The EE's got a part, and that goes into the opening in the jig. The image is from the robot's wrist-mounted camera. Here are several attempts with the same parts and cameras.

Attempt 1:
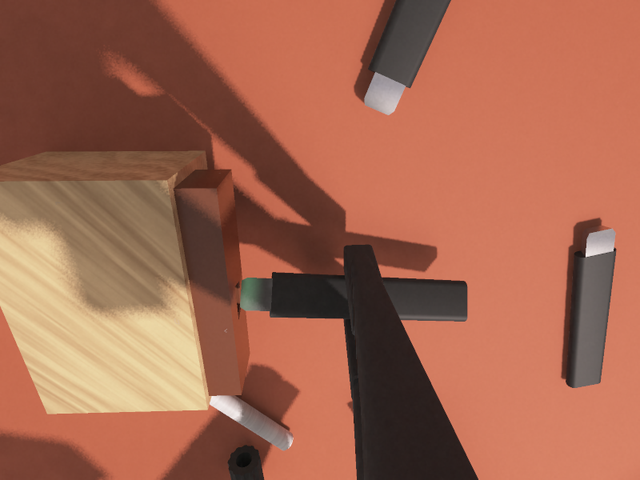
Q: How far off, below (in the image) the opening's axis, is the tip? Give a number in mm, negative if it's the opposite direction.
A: -1.3
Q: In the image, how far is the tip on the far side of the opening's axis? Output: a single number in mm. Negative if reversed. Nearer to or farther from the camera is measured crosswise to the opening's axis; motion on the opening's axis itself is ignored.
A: -3.8
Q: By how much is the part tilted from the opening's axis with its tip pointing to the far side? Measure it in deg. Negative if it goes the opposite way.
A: -10
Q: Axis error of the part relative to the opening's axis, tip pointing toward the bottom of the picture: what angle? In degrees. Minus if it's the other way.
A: -3
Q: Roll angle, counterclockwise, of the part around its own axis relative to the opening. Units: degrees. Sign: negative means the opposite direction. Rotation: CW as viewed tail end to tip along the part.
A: -31
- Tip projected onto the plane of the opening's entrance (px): [236, 293]

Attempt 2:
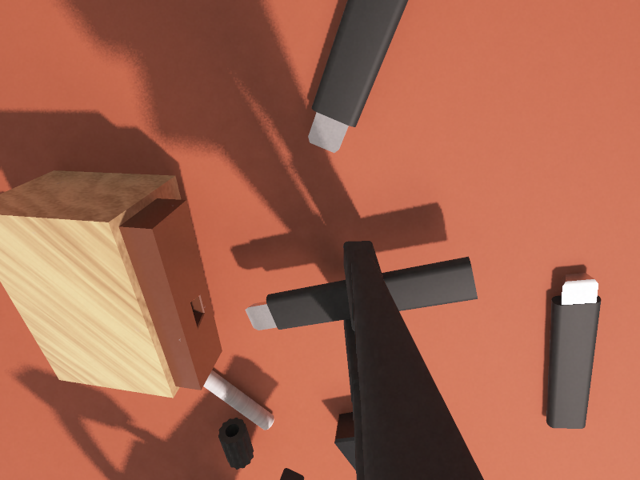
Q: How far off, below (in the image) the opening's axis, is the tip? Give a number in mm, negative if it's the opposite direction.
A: 0.1
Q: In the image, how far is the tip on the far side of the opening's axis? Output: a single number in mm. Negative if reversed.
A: 3.8
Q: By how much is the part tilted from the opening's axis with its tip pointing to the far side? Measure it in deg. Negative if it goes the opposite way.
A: 11
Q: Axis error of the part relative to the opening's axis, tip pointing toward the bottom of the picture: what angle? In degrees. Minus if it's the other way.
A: 14
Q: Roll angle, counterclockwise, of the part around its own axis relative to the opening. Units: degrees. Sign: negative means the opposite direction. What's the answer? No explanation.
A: -6
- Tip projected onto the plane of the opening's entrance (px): [203, 310]

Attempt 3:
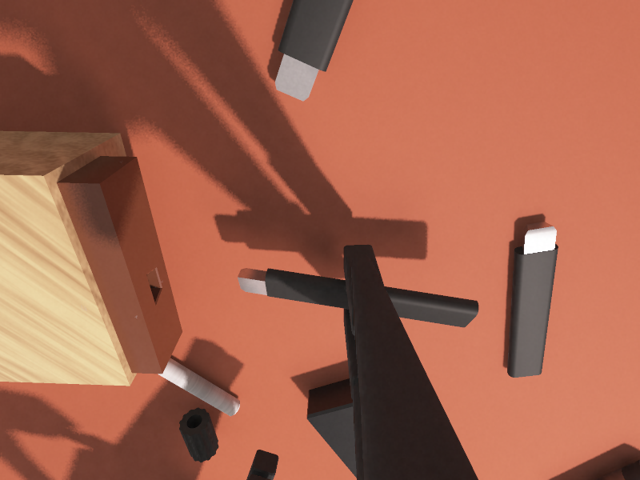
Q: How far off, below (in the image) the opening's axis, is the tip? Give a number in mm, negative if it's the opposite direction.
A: -2.5
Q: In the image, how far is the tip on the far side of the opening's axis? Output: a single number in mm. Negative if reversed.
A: 4.3
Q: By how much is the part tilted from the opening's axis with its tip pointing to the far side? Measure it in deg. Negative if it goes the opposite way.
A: 1
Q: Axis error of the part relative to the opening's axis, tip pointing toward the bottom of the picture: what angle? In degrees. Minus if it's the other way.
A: -7
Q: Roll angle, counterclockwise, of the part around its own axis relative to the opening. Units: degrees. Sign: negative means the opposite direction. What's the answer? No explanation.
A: 23
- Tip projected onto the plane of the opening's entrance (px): [162, 276]

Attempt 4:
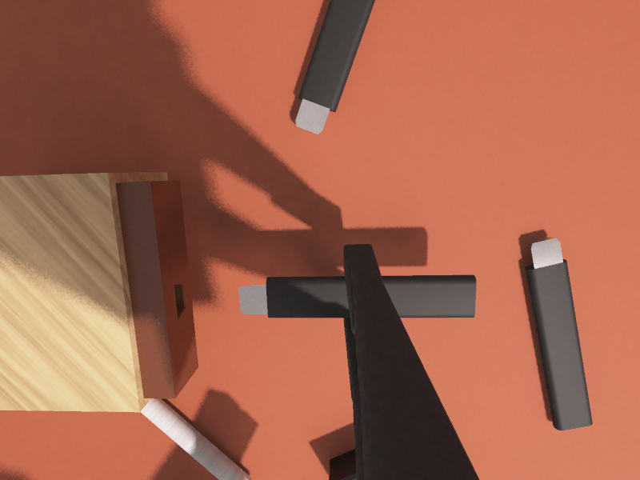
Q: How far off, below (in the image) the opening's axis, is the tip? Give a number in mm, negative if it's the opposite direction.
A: -0.1
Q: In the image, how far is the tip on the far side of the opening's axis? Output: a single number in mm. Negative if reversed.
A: 0.5
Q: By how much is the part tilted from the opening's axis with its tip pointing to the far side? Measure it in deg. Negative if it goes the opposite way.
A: 0
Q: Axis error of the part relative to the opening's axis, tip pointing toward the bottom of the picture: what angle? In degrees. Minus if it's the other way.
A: 0
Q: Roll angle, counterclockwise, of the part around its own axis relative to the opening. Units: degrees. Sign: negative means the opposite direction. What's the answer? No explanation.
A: 0
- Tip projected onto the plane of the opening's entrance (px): [181, 298]

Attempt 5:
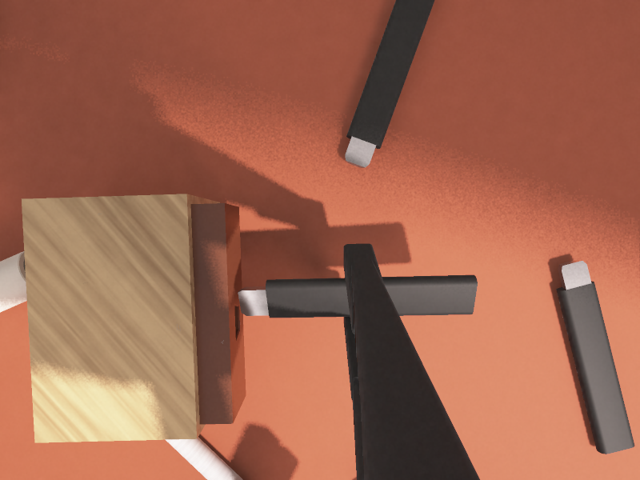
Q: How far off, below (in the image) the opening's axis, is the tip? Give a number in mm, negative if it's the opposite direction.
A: -6.4
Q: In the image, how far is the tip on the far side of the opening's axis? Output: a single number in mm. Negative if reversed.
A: -4.5
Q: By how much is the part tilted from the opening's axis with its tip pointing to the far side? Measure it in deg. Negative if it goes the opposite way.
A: 2
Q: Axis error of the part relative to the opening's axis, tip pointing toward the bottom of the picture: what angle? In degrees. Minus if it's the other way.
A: 0
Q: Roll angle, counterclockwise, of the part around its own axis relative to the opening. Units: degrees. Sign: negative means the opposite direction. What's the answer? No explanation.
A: 23
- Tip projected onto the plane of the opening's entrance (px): [234, 299]

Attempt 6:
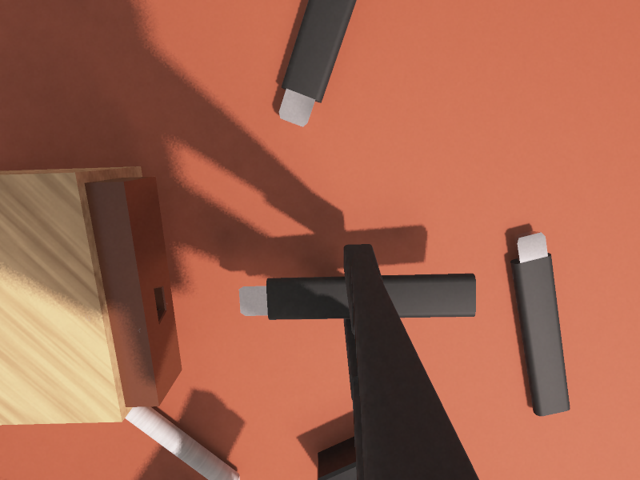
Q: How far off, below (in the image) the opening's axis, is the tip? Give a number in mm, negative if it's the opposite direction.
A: -0.1
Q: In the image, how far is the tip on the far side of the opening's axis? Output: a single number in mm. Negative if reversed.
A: 5.4
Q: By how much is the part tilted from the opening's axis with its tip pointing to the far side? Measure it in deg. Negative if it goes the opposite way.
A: 4
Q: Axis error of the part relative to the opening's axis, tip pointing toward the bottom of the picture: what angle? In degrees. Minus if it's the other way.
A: 0
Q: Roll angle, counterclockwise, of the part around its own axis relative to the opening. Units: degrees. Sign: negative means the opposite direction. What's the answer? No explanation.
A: -8
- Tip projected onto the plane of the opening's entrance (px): [168, 301]
